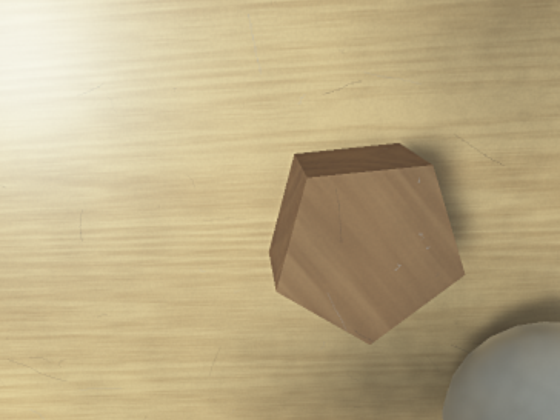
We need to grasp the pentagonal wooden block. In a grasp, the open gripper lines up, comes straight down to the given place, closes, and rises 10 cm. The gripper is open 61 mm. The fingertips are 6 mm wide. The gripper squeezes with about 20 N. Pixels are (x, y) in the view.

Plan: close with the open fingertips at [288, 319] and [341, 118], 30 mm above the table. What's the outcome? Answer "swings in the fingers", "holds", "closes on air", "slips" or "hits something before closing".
holds
